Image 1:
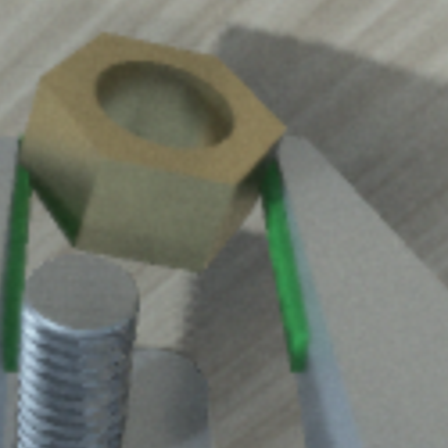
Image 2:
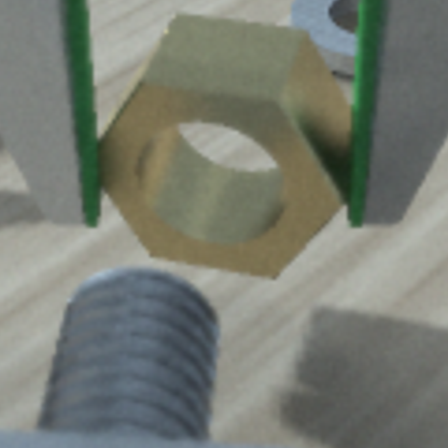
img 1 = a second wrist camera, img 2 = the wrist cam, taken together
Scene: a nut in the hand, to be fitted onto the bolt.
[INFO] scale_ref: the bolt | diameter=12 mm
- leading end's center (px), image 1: (134, 192)
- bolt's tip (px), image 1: (81, 290)
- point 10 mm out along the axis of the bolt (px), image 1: (88, 211)
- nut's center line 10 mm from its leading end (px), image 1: (164, 104)
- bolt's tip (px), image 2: (142, 321)
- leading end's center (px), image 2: (210, 185)
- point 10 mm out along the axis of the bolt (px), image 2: (157, 233)
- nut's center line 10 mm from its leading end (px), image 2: (239, 115)
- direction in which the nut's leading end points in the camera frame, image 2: [-0.27, 0.59, -0.76]
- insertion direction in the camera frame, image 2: [-0.09, 0.60, -0.80]
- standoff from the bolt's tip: 14.1 mm
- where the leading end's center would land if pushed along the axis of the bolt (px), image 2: (195, 304)
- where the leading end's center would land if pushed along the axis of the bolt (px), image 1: (121, 306)
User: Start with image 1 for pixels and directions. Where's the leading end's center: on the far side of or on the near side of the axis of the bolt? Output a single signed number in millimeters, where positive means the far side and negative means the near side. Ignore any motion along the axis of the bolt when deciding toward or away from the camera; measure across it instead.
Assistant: -1.7
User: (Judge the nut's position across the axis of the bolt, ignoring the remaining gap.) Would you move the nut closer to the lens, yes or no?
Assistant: No
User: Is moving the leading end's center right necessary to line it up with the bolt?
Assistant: no
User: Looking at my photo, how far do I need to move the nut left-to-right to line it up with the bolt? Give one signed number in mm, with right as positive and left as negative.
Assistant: -4.1 mm
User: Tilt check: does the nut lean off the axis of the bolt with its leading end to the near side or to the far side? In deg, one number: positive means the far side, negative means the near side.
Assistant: 0.3
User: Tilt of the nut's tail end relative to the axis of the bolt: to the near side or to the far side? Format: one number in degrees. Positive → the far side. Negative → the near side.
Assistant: -0.3
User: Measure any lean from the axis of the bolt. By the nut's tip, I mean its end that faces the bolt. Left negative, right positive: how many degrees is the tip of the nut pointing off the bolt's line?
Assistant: -10.1°
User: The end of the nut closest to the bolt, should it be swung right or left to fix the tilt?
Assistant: It should be swung right.
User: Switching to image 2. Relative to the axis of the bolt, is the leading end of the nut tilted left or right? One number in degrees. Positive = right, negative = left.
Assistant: -9.9
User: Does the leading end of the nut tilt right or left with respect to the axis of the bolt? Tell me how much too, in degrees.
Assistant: left, 9.9°
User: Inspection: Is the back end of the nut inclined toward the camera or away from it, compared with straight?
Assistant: The back end is inclined 2.3° toward the camera.
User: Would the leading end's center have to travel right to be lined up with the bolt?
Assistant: no
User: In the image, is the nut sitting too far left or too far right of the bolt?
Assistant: Right
